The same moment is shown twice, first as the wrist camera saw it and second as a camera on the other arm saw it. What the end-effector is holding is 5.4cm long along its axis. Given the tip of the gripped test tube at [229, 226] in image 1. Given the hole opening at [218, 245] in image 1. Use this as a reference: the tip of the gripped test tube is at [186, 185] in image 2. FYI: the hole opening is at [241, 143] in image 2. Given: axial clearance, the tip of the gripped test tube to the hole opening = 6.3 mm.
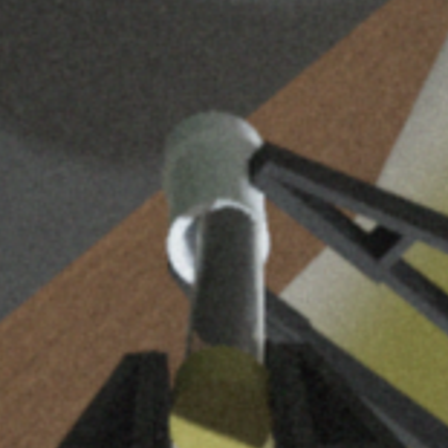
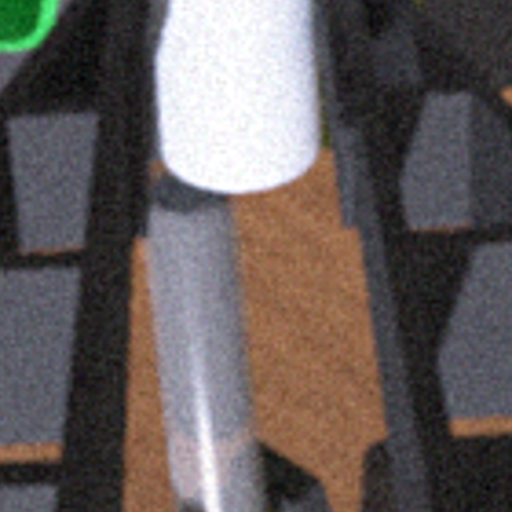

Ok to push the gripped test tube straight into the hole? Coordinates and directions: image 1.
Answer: No. Swing the gripped test tube's tail end 3.0° to the right, pivoting on its tip. Move the gripped test tube 1.9 mm to the left and 6.0 mm away from the viewer. Then push it straight in.
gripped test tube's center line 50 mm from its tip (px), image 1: [221, 407]
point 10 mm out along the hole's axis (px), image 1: [220, 274]
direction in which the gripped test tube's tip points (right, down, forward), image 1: [0.03, -0.42, 0.91]
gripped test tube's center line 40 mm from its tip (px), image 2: [218, 485]
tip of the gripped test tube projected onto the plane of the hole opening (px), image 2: [183, 131]
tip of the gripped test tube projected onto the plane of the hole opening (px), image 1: [228, 208]
